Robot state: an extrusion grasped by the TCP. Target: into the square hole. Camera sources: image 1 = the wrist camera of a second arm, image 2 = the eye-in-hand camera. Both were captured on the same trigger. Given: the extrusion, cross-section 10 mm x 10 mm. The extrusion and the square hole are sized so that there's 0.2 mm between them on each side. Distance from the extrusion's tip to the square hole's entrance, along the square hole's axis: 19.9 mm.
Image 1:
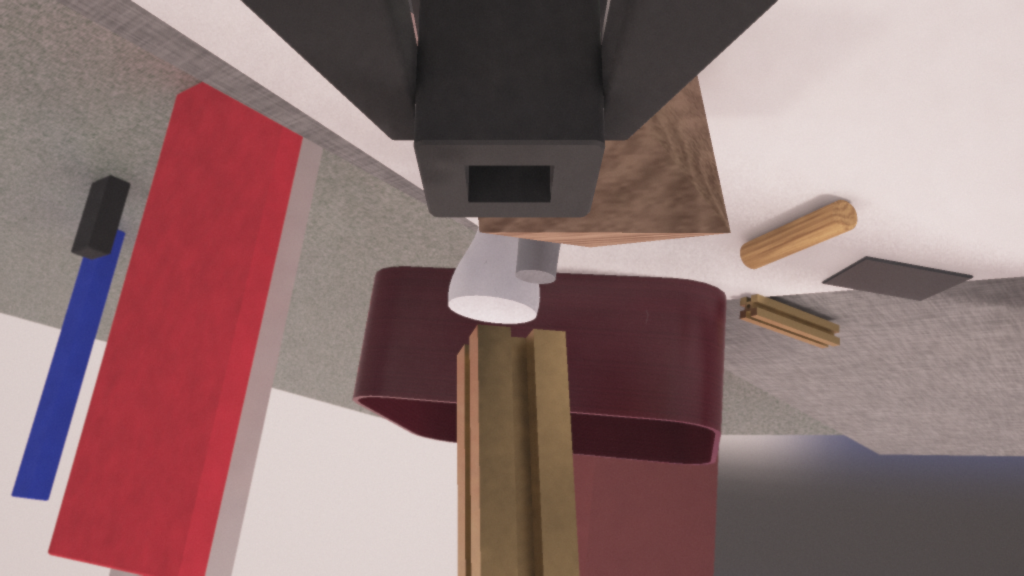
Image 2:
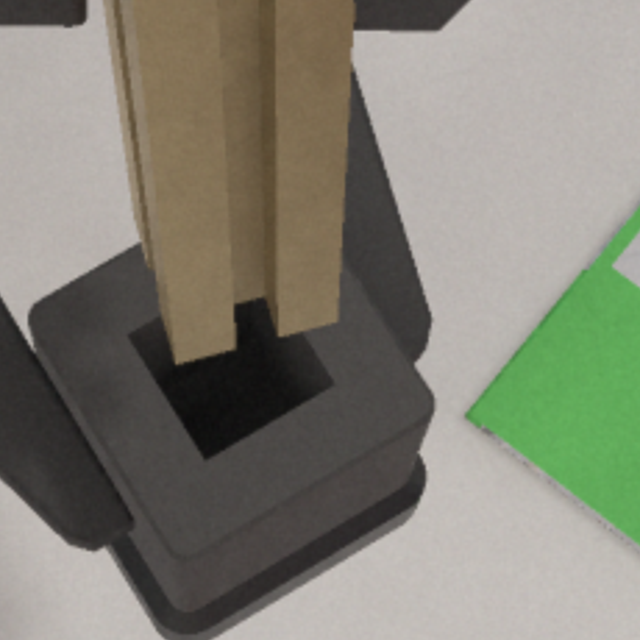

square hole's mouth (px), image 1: [509, 184]
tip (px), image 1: [509, 343]
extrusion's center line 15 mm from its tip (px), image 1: [513, 475]
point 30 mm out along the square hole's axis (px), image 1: [509, 432]
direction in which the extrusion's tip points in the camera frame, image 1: [-0.03, -0.91, 0.41]
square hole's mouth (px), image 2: [230, 359]
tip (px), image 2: [234, 269]
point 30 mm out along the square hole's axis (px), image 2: [237, 215]
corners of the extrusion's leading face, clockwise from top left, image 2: [133, 217], [291, 176], [337, 321], [175, 364]
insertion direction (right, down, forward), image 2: [0.00, 0.23, 0.97]
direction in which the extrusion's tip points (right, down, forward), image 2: [0.04, 0.33, 0.94]
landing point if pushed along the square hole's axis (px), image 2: [230, 358]
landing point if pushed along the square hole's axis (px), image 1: [509, 184]

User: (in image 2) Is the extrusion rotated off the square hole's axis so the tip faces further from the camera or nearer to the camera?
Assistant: nearer

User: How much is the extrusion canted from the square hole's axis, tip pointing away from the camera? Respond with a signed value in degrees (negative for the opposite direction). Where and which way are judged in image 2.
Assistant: -6.1

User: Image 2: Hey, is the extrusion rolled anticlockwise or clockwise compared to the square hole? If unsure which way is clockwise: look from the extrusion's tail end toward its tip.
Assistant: clockwise

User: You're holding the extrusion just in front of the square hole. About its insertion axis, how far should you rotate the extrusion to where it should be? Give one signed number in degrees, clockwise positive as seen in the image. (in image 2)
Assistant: -16.0°

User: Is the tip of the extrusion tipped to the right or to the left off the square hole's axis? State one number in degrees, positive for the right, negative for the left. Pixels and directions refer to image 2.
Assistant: 2.3

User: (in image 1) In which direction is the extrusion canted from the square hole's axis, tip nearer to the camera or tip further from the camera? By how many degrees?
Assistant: 6.3° further

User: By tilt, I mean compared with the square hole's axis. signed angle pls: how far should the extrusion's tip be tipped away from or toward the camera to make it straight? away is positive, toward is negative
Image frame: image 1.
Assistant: -6.3°
